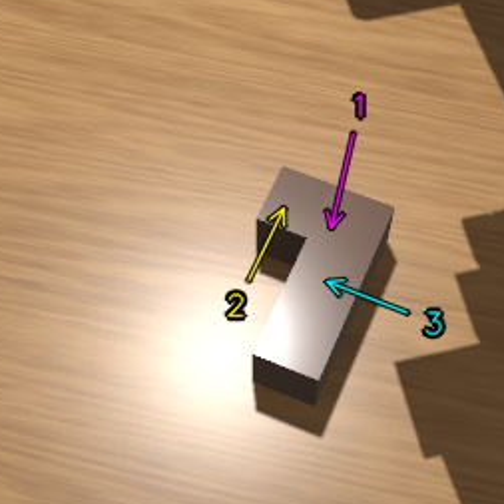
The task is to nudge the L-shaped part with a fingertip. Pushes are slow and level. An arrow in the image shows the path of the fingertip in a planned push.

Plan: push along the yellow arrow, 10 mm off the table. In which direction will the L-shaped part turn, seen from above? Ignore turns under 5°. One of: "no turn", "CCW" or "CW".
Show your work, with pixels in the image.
The push goes from (248, 280) to (283, 208).
In the image, it goes mostly up.
The center of mass is at (317, 277).
The push's line passes left of the center of mass.
Pushing up, left of the center of mass, turns it clockwise.
Answer: CW
